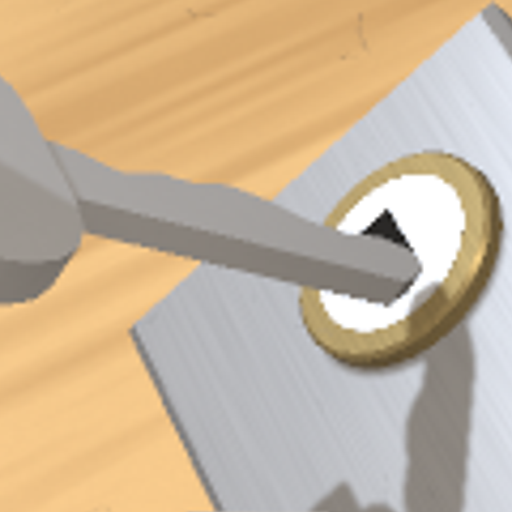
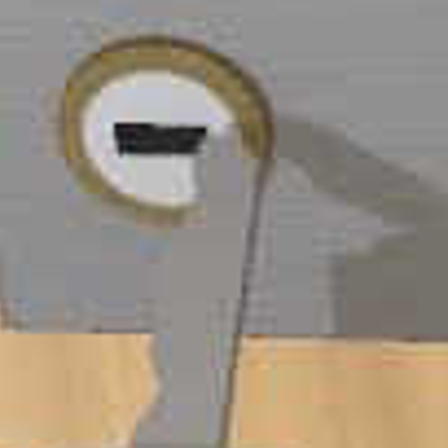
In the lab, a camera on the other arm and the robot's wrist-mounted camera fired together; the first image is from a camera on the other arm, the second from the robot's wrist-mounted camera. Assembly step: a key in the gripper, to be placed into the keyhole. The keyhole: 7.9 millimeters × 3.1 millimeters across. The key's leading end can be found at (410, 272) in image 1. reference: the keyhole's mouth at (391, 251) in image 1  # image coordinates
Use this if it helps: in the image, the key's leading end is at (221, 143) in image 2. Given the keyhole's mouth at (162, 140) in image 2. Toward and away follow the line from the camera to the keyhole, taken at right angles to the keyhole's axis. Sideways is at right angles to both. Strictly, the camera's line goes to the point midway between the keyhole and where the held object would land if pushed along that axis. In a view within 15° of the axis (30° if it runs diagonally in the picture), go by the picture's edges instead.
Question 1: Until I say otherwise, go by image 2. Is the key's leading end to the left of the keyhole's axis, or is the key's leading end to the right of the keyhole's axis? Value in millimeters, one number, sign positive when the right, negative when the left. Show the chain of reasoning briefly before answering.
Tip at (221, 143), keyhole at (162, 140)
Gap along the axis ≈ 2.0 mm
Pushed straight in, it lands at (225, 131)
Its miss has a component of 55.8 px to the right
Scale that way ≈ 12.3 px/mm
Offset = 55.8 / 12.3 = 4.5 mm
Final answer: 4.5
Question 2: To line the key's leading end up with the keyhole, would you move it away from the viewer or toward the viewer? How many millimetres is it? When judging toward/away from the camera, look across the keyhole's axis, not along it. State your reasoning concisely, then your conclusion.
Image 2: tip at (221, 143), keyhole at (162, 140)
Image 1: tip at (410, 272), keyhole at (391, 251)
Let g be the gap along the axis, d the offset away from image 2's camera, and s the offset to the right in image 2
s ≈ 4.5 mm
In image 2 it looks -1.4 mm out along the axis: 0.57 g + 0.82 d - 0.02 s = -1.4
In image 1 it looks 0.4 mm across the axis (down is positive): 0.79 d + 0.61 s = 0.4
Solving: g = 2.0 mm, d = -3.0 mm
Final answer: 3.0 mm away
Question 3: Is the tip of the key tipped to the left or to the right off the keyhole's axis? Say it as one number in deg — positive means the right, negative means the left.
-8
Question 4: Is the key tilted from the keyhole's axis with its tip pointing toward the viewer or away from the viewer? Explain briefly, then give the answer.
Tip at (221, 143)
20 mm back along its center line: (190, 339)
If it were straight, that would be at (172, 285)
The difference has a component of 52.0 px away from the viewer
At about 10.46 px/mm, that's 52.0 / 10.46 = 5.0 mm
Its tail end leans asin(5.0 / 20) = 14° that way, so its tip points toward the viewer
Final answer: toward
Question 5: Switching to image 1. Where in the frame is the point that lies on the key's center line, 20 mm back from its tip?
(185, 214)
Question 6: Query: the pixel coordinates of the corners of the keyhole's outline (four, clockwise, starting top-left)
(357, 235), (388, 207), (425, 268), (394, 297)
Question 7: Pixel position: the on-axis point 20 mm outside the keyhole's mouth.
(218, 129)
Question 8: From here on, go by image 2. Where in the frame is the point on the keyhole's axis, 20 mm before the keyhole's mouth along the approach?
(108, 279)
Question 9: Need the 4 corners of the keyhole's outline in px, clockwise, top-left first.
(113, 122), (208, 125), (212, 157), (117, 154)
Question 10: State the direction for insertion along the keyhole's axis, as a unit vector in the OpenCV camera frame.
[0.00, -0.54, 0.84]
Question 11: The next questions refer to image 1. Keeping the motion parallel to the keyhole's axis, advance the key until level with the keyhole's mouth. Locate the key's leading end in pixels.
(426, 283)
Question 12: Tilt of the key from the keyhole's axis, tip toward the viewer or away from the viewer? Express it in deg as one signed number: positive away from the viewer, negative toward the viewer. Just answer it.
-3
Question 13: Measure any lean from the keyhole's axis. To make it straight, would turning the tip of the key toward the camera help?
No
